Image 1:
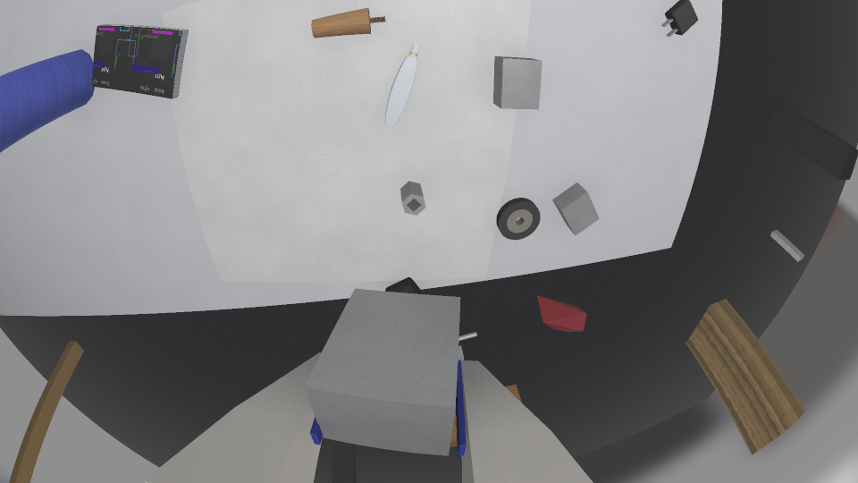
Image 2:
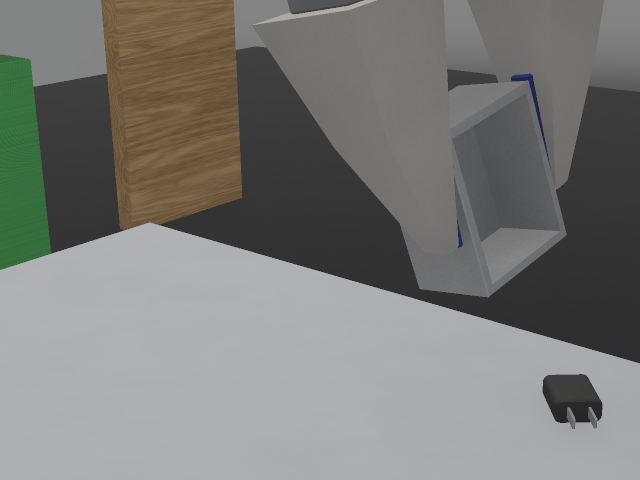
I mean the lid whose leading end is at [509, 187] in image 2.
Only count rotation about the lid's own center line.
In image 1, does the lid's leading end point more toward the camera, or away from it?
away
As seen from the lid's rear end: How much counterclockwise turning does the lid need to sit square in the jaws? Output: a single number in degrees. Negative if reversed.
4
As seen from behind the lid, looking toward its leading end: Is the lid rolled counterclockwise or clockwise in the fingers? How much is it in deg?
clockwise, 4°
